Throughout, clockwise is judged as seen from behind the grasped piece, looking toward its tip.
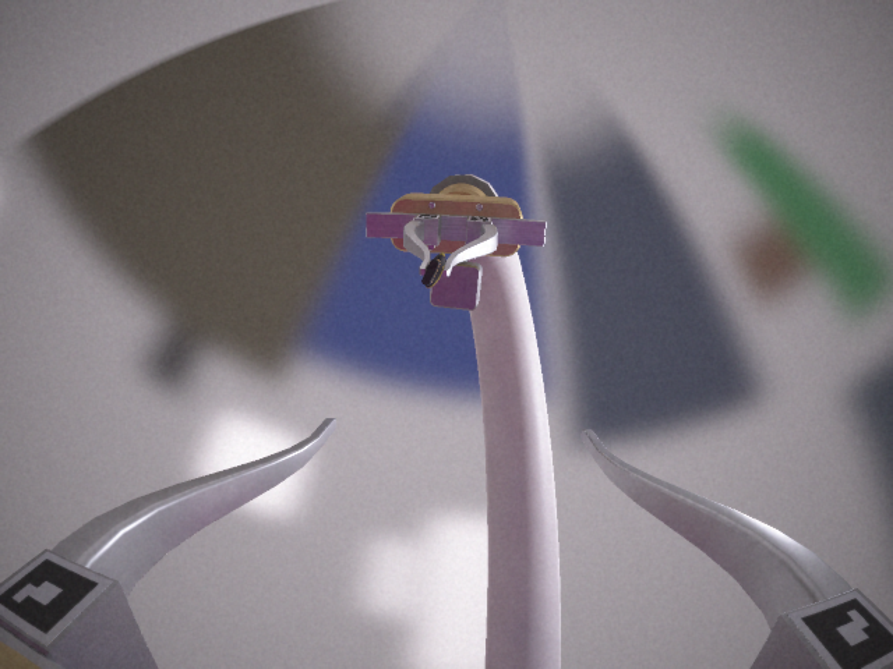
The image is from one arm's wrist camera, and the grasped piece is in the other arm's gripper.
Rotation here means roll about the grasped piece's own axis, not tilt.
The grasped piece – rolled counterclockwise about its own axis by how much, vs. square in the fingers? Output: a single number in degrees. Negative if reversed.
22
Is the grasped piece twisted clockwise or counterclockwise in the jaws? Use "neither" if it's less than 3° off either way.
counterclockwise
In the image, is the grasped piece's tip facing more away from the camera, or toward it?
toward
